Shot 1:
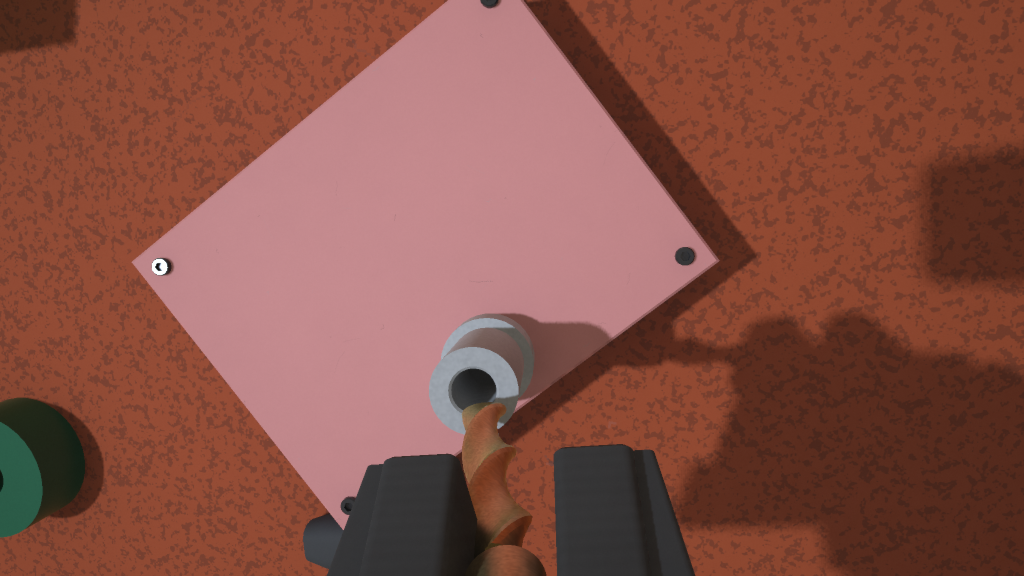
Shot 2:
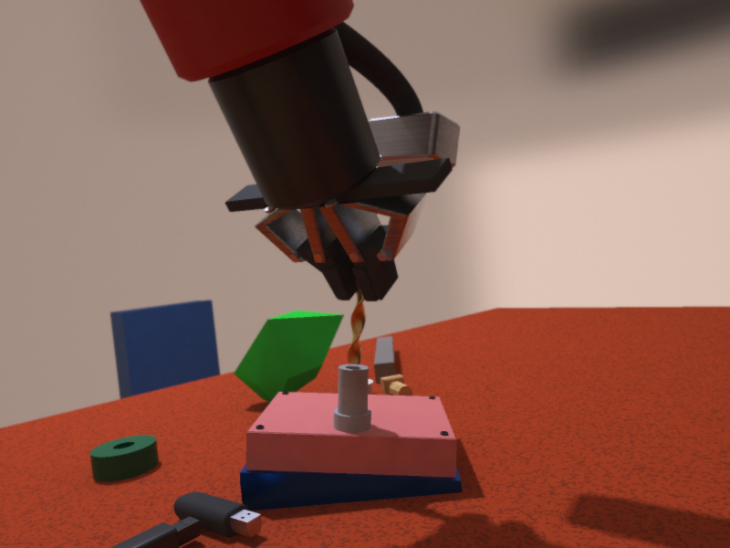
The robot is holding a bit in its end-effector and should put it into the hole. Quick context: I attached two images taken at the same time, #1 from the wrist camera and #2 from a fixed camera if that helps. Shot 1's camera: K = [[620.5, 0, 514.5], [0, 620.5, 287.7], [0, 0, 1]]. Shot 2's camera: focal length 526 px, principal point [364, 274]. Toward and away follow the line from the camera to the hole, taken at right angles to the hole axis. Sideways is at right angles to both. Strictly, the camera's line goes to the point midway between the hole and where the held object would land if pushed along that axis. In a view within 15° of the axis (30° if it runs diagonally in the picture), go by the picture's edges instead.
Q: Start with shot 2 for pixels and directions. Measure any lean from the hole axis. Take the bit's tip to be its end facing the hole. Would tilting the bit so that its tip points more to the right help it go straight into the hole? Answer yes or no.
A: yes
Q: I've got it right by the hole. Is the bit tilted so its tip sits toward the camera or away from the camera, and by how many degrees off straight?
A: Tip away from the camera, 6.7°
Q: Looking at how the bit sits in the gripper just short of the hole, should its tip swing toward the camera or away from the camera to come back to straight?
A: Its tip should swing 6.7° toward the camera.
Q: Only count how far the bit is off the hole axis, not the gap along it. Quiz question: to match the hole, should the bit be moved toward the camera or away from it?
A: Away from it
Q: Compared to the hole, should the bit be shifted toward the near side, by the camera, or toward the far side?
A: Toward the far side, 3.4 mm.
